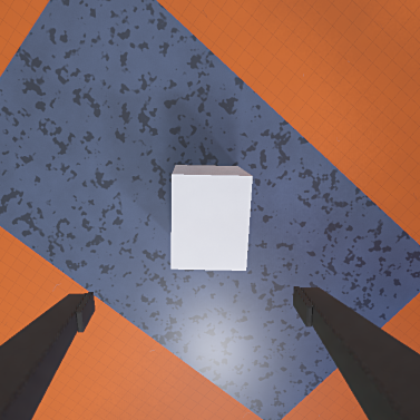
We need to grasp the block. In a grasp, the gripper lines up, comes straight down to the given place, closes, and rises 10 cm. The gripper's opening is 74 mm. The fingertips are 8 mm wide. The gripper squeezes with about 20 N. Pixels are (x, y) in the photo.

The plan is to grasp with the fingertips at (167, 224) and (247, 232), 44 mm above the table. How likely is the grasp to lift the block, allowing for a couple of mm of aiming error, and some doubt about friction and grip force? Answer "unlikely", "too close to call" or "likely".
likely
